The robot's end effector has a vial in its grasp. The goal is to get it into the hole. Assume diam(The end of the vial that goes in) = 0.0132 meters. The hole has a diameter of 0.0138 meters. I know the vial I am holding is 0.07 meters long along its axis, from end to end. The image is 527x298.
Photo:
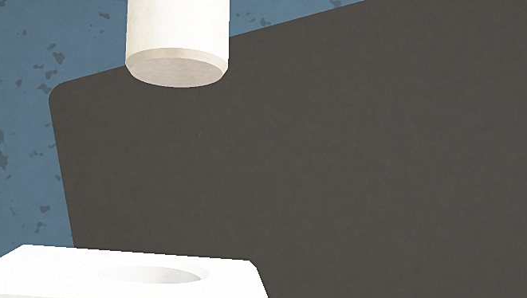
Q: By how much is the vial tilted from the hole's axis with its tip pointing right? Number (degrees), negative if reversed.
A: 2
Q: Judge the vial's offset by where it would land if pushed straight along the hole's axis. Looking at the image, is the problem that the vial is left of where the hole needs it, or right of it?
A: It's right of it.
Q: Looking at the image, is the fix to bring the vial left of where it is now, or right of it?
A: The fix is to bring it left.
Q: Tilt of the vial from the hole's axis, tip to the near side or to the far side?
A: Near side
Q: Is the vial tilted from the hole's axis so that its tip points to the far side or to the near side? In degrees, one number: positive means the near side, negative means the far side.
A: 12
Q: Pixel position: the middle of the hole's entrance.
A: (150, 269)
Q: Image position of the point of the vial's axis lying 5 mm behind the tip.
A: (177, 36)
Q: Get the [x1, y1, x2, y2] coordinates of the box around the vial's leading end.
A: [130, 57, 222, 87]
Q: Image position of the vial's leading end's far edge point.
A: (175, 87)
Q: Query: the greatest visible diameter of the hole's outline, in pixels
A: 104
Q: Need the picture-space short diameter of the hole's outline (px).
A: 23
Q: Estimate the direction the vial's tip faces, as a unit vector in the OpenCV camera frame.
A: [-0.03, 0.99, -0.12]
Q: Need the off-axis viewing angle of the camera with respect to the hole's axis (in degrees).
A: 78
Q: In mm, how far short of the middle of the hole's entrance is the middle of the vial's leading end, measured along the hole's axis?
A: 25.9 mm
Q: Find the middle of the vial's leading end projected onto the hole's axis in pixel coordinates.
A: (162, 72)
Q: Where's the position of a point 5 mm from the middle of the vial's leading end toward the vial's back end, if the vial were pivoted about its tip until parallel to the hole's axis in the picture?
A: (179, 34)
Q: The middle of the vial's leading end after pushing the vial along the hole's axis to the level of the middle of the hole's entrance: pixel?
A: (163, 270)
